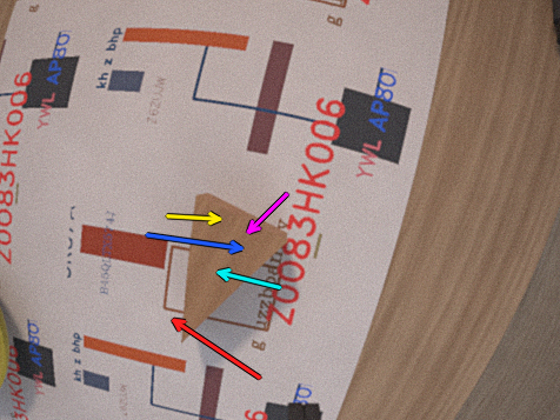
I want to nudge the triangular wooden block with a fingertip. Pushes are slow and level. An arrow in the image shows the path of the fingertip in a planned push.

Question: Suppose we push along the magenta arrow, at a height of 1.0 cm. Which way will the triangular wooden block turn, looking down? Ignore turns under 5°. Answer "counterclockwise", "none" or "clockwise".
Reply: none
